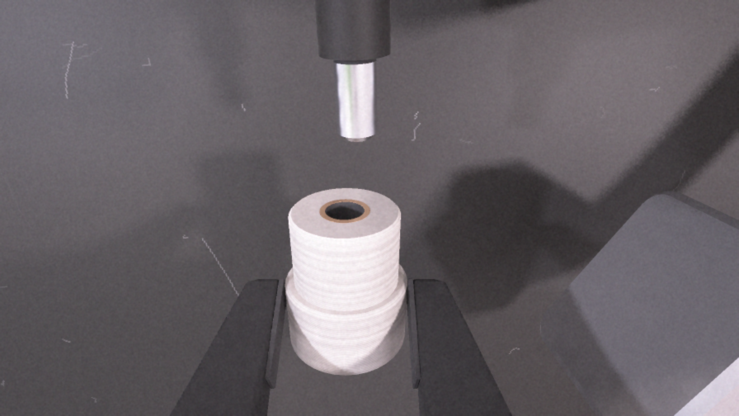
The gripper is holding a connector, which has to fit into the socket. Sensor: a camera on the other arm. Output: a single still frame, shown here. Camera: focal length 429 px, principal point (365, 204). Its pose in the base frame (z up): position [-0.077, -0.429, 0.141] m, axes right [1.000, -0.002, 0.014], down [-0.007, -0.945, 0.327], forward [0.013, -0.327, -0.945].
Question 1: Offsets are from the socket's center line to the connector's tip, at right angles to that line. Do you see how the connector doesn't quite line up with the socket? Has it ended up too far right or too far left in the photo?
It's ended up too far right.

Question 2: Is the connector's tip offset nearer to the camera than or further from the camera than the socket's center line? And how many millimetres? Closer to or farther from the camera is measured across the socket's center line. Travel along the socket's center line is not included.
further, 0.1 mm

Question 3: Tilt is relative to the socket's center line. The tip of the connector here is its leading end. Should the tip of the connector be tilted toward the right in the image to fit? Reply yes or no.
no

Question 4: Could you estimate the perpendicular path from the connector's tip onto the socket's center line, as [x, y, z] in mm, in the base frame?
[-2.0, 0.0, 0.1]

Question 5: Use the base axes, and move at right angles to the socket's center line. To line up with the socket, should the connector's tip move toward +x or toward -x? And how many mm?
-x, 2.0 mm

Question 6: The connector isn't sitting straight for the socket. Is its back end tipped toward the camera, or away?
Toward

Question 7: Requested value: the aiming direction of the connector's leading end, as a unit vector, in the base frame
[0.03, -0.98, -0.17]
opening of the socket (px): (344, 210)
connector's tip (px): (357, 136)
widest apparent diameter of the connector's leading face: 28 px
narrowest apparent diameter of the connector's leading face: 10 px
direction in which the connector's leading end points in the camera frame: [0.03, 0.87, 0.49]
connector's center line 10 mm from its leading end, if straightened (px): (357, 61)
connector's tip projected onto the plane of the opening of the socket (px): (358, 210)
